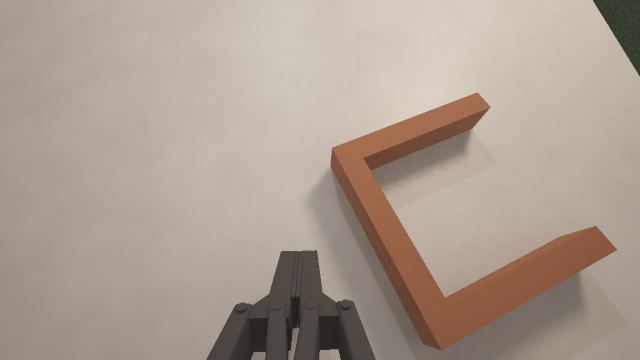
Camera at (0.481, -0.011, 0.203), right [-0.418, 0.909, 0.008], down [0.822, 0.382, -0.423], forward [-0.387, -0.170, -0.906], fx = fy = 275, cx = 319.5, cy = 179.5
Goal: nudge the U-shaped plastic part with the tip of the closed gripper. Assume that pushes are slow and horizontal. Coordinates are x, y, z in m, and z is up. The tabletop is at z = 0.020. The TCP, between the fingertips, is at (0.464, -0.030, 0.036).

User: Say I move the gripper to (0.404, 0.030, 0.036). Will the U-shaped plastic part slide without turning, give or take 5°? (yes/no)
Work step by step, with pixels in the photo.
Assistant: The push goes from (299, 264) to (427, 216).
In the photo, it goes mostly right.
The center of mass is at (434, 210).
The push's line passes through the center of mass.
Pushing right, through the center of mass, slides it with almost no turn.
Answer: yes
